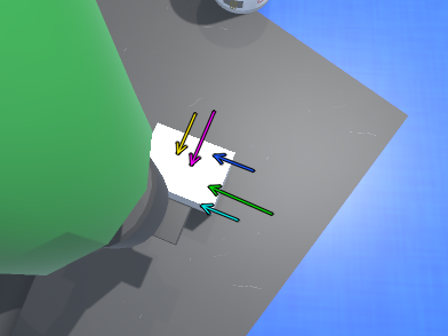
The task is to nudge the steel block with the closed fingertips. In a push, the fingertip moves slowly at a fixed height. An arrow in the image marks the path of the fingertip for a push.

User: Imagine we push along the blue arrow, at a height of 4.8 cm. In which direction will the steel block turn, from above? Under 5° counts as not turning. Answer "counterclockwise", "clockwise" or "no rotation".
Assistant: counterclockwise
